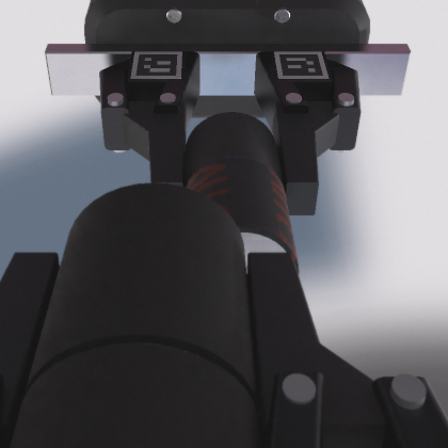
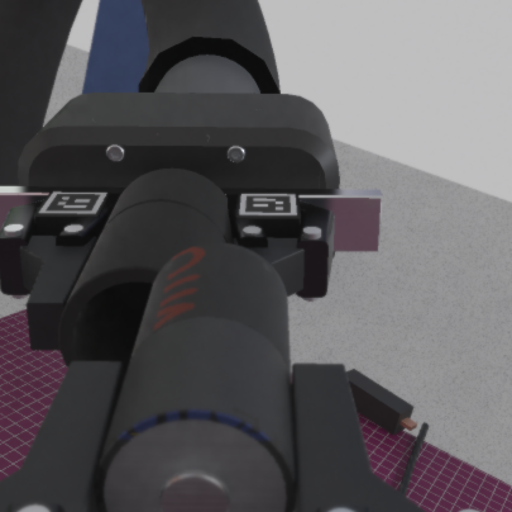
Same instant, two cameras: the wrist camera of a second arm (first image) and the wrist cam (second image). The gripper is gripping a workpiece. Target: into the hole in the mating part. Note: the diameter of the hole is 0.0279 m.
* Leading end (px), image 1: [239, 274]
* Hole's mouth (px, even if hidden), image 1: [156, 254]
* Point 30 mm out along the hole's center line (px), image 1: [164, 168]
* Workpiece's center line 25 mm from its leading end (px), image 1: [234, 204]
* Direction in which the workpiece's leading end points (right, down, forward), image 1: [0.00, 0.45, -0.89]
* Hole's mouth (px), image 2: [140, 342]
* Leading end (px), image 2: [219, 304]
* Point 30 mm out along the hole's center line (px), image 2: [113, 436]
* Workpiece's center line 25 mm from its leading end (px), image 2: [209, 382]
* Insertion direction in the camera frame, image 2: [0.01, -0.32, 0.95]
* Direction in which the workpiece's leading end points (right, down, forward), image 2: [0.01, -0.32, 0.95]
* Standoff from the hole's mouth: 10.4 mm
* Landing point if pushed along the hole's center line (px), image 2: [222, 279]
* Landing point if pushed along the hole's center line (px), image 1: [242, 310]

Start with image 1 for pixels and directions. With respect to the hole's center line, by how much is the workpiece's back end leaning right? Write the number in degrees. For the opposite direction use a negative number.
0

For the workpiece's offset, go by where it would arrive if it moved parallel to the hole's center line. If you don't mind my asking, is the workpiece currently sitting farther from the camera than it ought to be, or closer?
farther

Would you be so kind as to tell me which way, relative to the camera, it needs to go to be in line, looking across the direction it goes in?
Toward the camera
